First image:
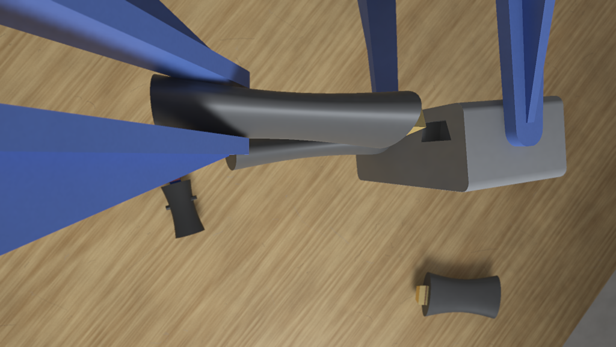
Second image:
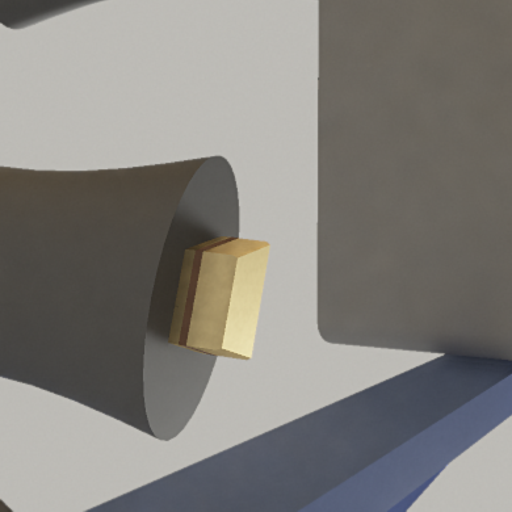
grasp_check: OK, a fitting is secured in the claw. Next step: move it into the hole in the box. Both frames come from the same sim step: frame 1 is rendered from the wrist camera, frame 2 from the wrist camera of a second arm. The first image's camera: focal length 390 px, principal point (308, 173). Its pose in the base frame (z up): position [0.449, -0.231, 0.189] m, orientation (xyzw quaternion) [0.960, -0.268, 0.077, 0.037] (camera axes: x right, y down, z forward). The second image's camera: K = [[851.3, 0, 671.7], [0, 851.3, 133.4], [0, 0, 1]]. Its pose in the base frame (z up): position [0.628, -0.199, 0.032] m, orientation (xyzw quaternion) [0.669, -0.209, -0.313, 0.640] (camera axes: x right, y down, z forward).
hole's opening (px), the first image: (434, 131)
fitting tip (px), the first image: (412, 122)
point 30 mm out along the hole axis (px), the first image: (362, 138)
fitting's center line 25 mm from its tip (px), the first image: (340, 119)
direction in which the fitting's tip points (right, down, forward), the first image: [0.97, 0.01, 0.24]
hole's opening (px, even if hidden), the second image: (362, 219)
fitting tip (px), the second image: (245, 301)
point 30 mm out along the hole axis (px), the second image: (198, 213)
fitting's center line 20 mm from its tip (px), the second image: (127, 285)
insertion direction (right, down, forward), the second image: [0.95, 0.00, -0.32]
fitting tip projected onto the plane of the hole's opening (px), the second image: (344, 309)
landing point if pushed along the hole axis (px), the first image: (455, 118)

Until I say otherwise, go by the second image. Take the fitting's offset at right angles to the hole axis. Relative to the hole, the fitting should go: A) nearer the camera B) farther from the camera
B

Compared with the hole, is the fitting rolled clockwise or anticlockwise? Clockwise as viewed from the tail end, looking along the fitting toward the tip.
anticlockwise

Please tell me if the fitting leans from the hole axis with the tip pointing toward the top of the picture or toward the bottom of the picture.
down

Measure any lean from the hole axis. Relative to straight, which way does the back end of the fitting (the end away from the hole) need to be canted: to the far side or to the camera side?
Far side

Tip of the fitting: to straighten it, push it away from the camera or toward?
Toward

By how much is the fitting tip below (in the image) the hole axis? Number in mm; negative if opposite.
+12.4

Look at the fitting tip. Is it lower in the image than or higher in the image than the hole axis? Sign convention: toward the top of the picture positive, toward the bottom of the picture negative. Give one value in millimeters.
-12.4

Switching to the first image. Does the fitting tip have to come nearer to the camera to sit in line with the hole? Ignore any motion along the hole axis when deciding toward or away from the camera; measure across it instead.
no

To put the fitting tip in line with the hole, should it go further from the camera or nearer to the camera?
further
